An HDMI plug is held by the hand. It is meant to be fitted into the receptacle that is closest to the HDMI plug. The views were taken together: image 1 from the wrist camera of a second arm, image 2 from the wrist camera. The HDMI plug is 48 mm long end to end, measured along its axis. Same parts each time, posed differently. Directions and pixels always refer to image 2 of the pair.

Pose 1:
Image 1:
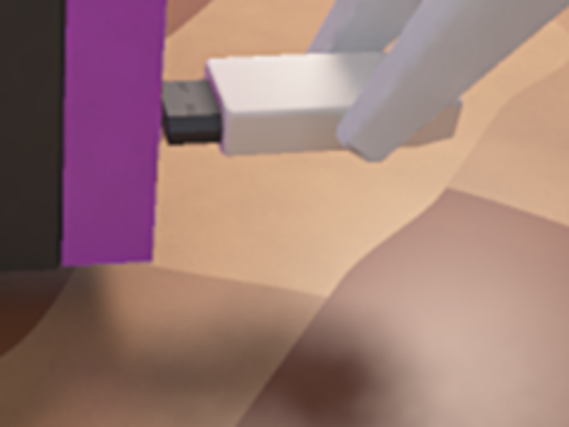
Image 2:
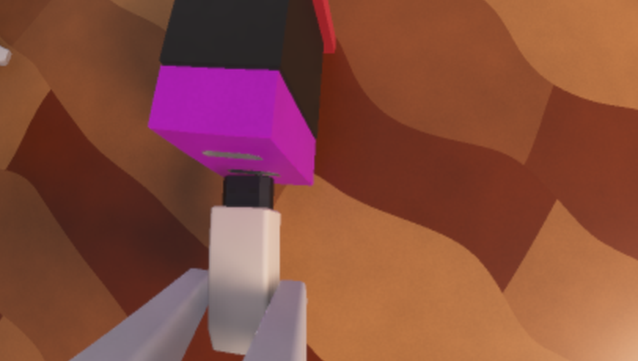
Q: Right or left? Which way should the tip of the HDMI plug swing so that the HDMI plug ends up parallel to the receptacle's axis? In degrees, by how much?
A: right, 2.4°
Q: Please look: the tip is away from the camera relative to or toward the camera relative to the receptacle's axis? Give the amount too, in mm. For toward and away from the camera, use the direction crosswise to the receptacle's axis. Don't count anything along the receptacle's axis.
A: toward, 4.3 mm
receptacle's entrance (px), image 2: (252, 172)
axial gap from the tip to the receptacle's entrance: 2.1 mm

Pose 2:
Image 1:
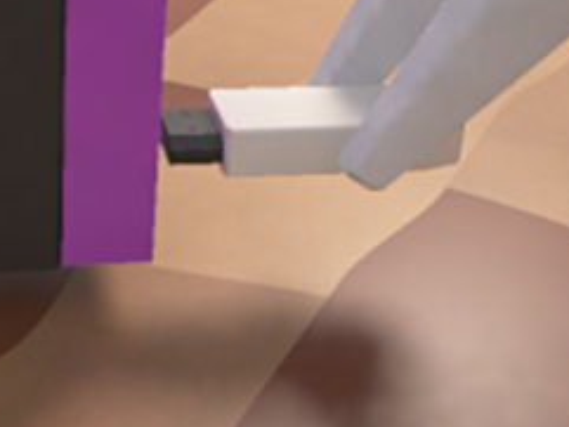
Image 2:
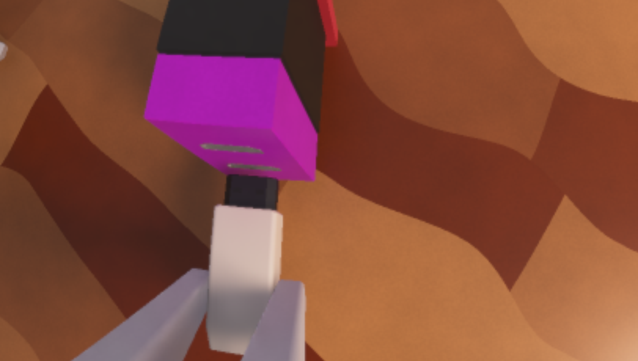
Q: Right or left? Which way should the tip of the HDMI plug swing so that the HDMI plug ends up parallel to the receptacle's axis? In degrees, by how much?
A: 0.0°
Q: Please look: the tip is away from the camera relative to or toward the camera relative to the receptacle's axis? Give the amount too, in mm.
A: 0.0 mm
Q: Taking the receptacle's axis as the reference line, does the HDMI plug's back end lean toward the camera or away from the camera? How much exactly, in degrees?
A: 0.0°
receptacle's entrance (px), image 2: (252, 167)
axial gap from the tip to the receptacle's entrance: 2.7 mm

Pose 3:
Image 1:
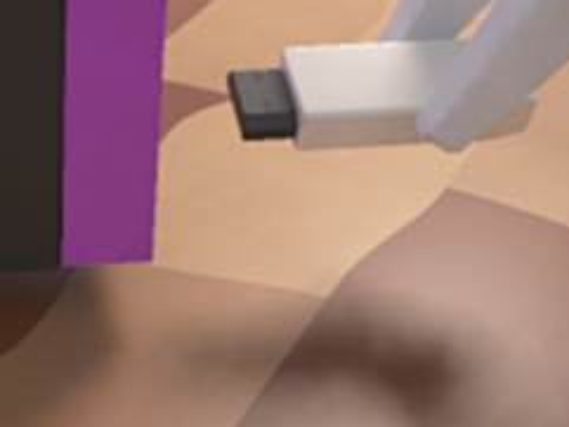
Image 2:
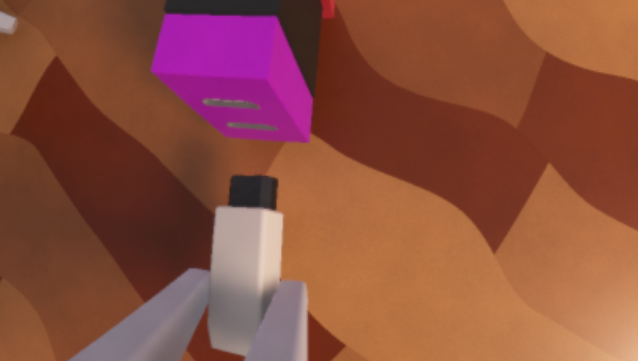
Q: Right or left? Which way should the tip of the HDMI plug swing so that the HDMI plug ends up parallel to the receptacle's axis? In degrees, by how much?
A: right, 0.3°
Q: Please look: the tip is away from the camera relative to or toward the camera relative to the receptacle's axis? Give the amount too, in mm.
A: toward, 4.8 mm
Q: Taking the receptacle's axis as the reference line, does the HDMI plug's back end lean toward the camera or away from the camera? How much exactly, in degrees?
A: toward, 1.4°
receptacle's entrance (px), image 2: (250, 126)
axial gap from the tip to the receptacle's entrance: 15.3 mm
